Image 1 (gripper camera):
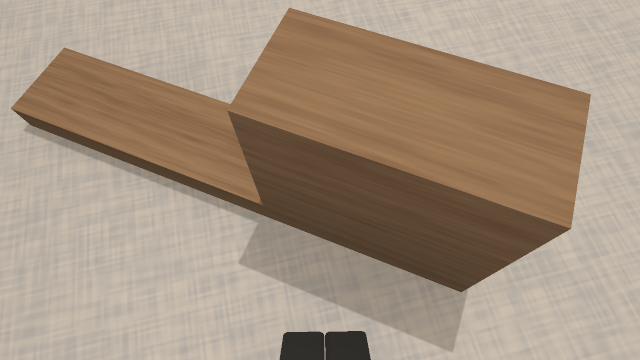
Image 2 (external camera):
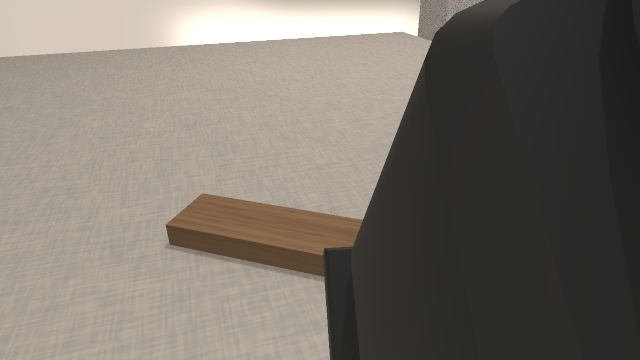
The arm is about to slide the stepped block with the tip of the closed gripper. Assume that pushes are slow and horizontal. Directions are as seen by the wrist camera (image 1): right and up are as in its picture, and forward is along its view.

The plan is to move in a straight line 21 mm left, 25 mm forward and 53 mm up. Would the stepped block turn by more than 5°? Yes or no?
Yes

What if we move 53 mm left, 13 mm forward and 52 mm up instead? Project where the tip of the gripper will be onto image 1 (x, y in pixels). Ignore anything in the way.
(141, 149)
